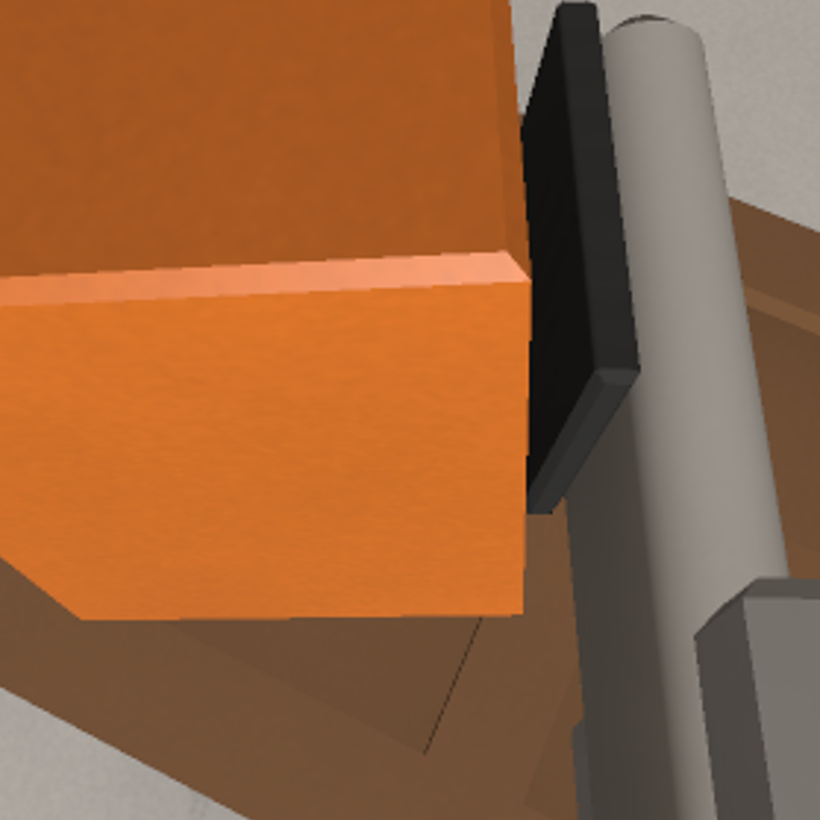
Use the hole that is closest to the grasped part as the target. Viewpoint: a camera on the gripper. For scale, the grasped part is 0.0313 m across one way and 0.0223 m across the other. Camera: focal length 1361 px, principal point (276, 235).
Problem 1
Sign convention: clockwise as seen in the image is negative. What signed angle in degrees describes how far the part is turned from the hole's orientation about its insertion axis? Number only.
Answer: 25.1

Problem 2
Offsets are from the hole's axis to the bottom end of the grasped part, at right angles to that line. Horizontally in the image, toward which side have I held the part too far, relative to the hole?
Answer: The left.

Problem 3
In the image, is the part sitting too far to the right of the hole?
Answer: No

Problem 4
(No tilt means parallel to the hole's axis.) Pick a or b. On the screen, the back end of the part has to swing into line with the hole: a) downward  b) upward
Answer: a

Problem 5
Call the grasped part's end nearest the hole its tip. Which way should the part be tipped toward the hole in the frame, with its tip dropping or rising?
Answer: rising

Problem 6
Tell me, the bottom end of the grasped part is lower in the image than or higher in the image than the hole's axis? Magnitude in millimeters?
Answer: 0.4 mm higher

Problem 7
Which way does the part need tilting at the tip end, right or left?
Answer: Left

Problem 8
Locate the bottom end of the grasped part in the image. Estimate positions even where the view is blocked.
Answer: (300, 468)

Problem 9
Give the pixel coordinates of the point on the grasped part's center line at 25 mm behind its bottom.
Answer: (242, 334)

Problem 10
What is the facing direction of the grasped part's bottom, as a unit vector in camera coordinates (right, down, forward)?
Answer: [0.15, 0.46, 0.87]

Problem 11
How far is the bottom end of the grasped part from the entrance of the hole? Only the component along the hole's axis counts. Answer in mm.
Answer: Hard to tell when looking along the axis: roughly 24 to 38 mm. A look from the side would settle it.

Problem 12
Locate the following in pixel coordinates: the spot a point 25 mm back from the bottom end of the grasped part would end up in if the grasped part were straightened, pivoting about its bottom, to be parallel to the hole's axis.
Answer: (297, 357)

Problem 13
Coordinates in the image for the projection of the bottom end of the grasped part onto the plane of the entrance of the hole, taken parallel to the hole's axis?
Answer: (302, 554)
